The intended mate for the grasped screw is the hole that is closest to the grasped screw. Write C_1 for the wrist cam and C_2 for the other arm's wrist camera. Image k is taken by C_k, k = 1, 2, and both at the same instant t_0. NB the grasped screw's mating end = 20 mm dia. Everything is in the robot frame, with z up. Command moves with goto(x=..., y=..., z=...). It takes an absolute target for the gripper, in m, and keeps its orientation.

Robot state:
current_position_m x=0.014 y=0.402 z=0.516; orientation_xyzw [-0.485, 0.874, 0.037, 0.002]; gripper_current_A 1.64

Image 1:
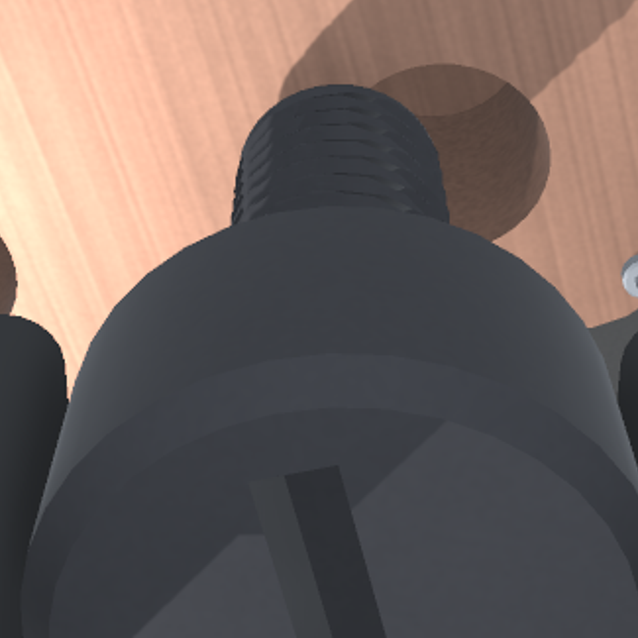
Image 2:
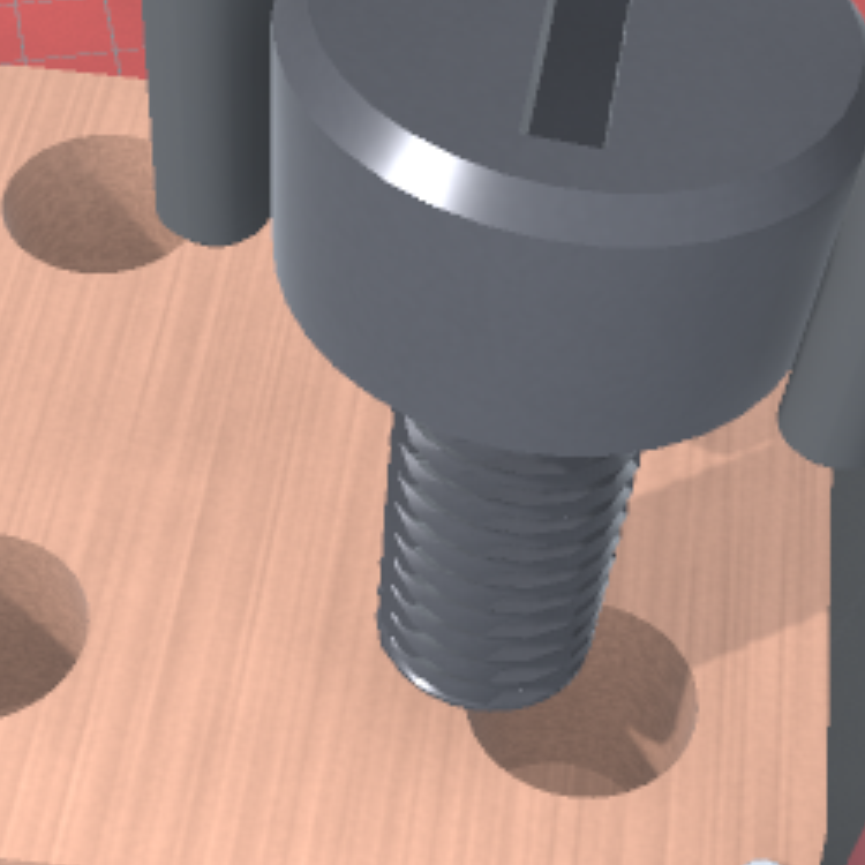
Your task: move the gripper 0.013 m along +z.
goto(x=0.014, y=0.402, z=0.529)
